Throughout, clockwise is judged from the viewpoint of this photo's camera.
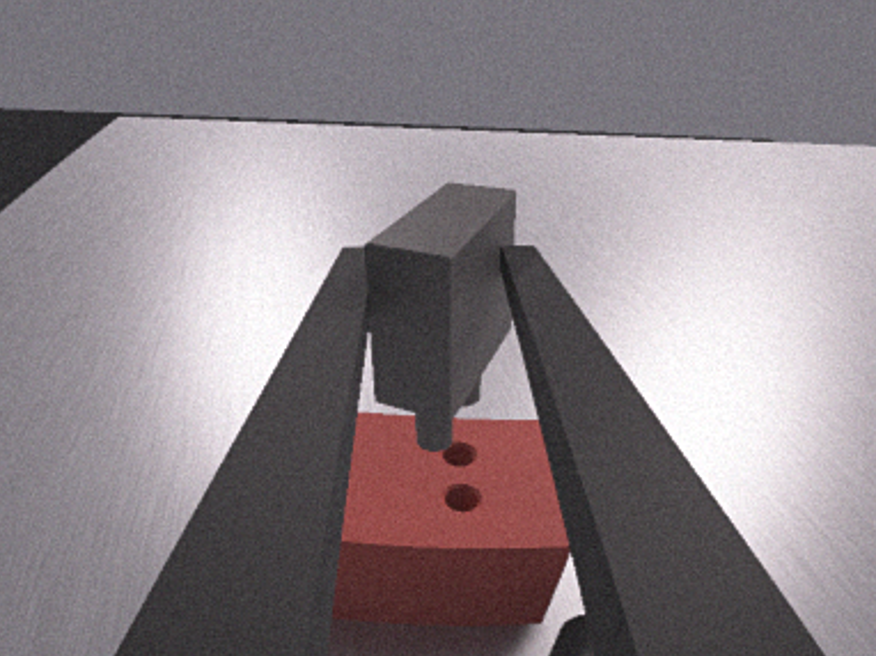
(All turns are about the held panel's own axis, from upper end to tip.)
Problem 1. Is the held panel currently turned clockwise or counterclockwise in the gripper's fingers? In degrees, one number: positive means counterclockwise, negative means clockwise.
-25
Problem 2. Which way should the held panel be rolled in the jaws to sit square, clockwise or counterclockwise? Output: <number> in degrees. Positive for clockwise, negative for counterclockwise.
-25
